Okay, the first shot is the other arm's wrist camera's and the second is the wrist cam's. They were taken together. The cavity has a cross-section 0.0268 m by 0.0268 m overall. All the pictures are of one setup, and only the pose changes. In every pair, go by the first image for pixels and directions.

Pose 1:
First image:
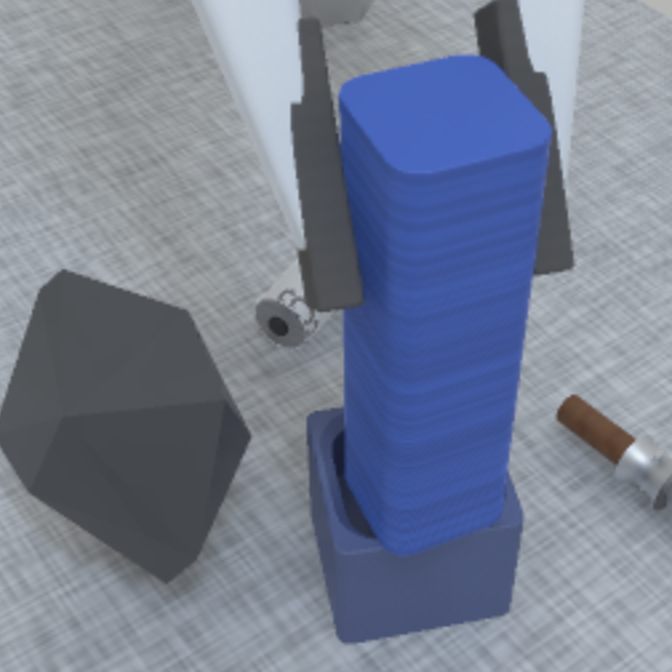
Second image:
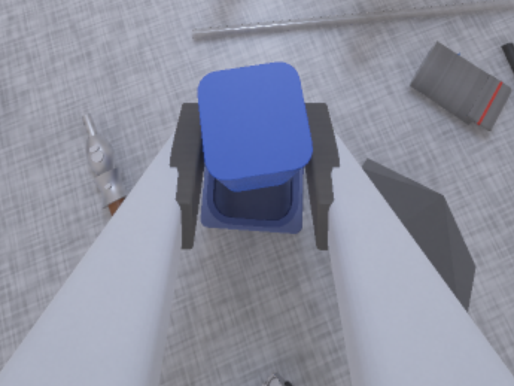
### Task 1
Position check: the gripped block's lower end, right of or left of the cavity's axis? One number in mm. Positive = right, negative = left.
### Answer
2
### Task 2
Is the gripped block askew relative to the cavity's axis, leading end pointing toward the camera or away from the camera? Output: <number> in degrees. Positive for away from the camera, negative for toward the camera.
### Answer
0
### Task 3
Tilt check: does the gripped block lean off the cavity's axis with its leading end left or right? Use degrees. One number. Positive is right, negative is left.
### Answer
0
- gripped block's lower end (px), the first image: (423, 492)

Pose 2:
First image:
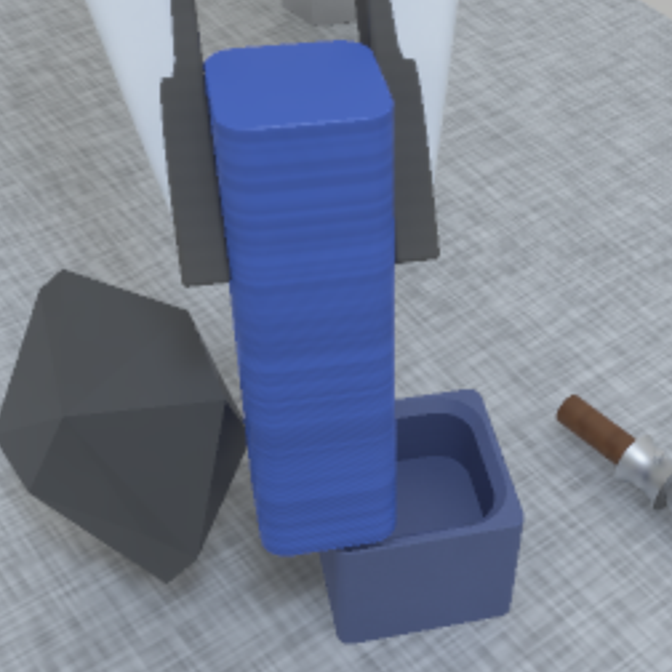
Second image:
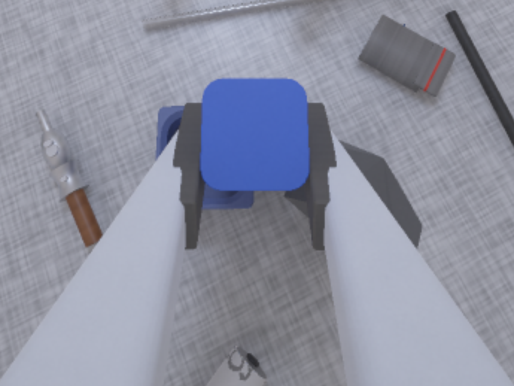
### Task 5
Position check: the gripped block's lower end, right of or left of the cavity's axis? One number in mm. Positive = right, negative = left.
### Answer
-16
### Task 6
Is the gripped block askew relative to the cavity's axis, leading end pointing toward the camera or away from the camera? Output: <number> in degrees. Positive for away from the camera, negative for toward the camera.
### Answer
-6
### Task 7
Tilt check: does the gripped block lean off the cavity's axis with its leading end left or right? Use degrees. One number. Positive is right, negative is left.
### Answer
1
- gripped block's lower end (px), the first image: (322, 501)

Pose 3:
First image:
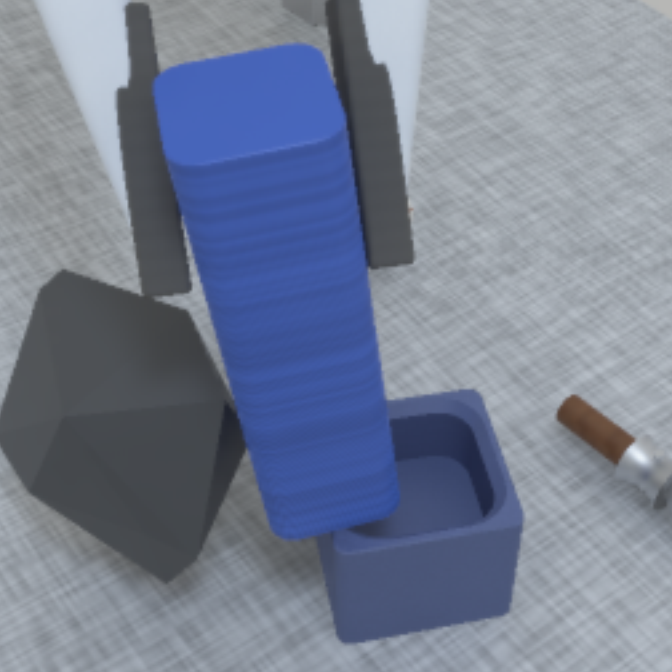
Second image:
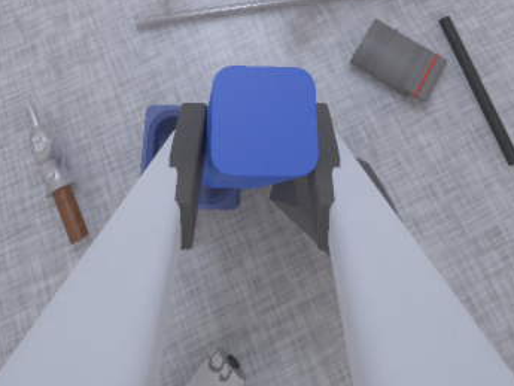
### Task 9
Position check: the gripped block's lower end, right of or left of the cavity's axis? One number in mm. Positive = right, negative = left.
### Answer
-15
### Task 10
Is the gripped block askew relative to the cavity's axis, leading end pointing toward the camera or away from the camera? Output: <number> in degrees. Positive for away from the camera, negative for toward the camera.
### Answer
1
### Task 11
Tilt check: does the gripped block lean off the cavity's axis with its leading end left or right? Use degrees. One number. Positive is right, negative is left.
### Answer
6
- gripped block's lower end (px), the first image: (327, 479)
